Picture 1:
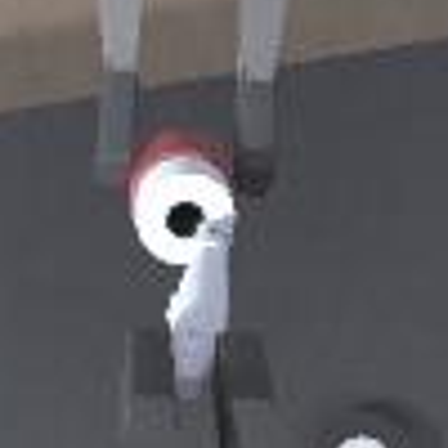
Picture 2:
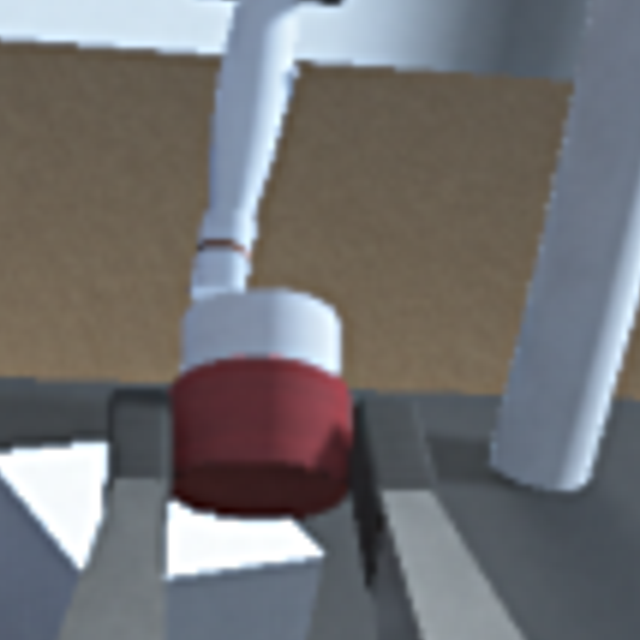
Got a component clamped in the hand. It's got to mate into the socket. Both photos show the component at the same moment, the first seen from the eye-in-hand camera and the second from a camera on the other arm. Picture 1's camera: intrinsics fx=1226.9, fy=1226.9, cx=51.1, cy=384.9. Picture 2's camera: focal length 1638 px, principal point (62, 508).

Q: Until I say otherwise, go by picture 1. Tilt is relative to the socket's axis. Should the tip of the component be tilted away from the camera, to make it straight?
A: No

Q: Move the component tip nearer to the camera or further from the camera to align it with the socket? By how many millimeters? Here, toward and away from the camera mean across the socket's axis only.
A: 2.4 mm nearer
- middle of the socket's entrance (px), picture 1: (185, 220)
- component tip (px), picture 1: (213, 234)
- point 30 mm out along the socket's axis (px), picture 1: (192, 282)
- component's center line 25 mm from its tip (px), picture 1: (204, 286)
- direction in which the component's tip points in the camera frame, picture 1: [0.18, -0.50, 0.85]
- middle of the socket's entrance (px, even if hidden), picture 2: (259, 323)
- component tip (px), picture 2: (215, 298)
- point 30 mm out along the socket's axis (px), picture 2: (262, 126)
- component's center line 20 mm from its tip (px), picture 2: (238, 169)
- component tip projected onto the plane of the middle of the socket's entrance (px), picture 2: (214, 325)
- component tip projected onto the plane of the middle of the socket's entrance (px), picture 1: (212, 226)

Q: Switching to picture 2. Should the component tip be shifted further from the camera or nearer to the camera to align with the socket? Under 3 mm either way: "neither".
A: neither

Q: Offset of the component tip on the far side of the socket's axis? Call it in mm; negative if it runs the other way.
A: 0.7
